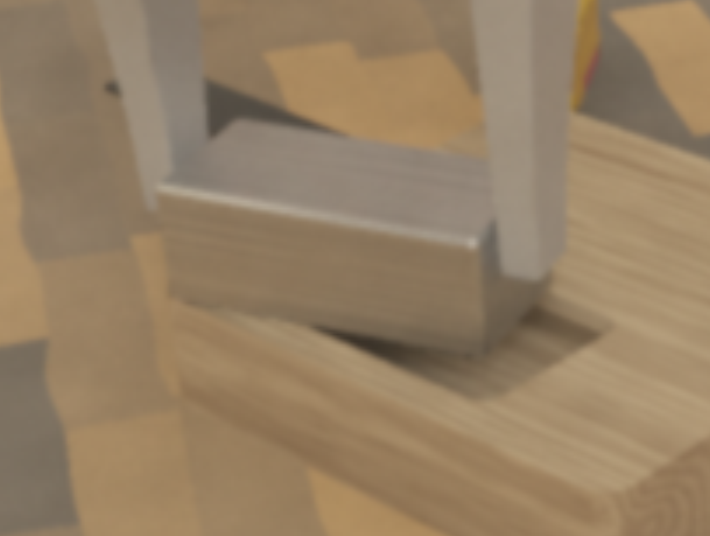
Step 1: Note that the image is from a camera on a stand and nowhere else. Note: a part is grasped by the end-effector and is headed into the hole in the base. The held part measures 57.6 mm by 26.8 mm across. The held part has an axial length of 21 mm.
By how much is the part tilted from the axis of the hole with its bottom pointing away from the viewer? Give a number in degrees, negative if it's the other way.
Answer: 0
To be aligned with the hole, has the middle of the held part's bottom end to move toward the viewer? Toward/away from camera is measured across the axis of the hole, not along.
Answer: Yes
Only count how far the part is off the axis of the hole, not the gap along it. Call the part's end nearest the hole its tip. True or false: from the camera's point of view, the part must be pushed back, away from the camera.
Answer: False
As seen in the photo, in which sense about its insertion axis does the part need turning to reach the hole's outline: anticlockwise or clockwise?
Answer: clockwise
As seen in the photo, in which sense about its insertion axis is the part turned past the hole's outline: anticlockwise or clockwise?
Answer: anticlockwise
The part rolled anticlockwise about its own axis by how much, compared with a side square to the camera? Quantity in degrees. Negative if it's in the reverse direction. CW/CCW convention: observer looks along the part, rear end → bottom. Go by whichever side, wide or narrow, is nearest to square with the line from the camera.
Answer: -31
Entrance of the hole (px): (412, 302)
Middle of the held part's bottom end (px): (361, 292)
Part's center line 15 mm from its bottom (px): (353, 209)
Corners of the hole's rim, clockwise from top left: (226, 281), (349, 218), (606, 324), (484, 397)
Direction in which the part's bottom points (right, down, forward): [0.06, 0.87, 0.48]
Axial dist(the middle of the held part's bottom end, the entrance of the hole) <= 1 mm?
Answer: Yes
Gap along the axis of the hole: 0.2 mm
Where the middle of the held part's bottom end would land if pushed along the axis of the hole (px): (361, 292)
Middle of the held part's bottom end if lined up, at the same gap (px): (412, 301)
